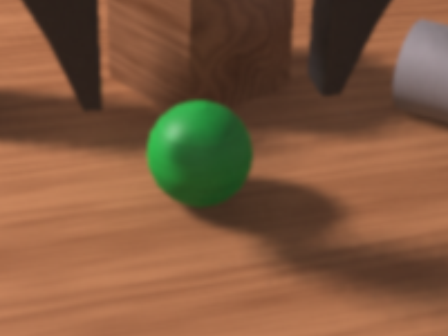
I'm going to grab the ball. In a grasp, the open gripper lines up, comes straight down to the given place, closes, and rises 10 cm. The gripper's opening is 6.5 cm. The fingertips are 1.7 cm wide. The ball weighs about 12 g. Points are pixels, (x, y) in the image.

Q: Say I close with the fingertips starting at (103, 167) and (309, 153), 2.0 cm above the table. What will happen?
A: It's held firmly, and lifts cleanly.
